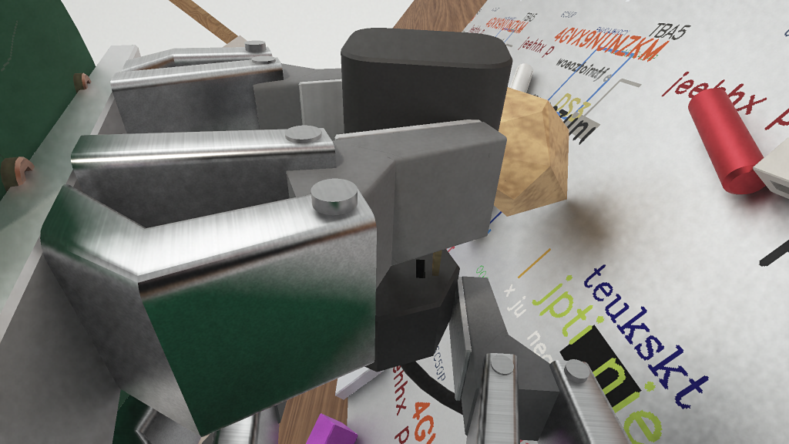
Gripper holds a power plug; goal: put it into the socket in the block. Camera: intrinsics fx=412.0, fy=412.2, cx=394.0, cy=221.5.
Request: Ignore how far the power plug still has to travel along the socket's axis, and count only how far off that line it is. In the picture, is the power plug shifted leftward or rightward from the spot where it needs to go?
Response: It's shifted rightward.

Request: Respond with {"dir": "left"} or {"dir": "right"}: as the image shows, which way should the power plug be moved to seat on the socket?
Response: {"dir": "left"}

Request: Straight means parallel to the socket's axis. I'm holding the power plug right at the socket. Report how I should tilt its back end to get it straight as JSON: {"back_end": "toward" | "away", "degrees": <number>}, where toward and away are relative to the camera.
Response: {"back_end": "away", "degrees": 3}

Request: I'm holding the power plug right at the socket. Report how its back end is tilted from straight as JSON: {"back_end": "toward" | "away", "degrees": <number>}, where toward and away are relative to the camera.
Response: {"back_end": "toward", "degrees": 3}

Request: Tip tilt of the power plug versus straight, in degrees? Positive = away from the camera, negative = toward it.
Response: +3°

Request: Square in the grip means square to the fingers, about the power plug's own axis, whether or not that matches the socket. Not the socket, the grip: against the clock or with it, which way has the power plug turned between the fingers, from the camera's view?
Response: with

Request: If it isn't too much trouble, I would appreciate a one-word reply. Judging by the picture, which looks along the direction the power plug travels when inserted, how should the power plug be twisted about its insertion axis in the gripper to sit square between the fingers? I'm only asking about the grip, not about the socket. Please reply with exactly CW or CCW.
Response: CCW

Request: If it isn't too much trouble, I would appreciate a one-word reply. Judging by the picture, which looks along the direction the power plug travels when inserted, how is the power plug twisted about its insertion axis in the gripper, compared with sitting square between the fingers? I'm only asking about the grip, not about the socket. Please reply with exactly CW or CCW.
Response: CW

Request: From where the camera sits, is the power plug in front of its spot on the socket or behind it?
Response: in front
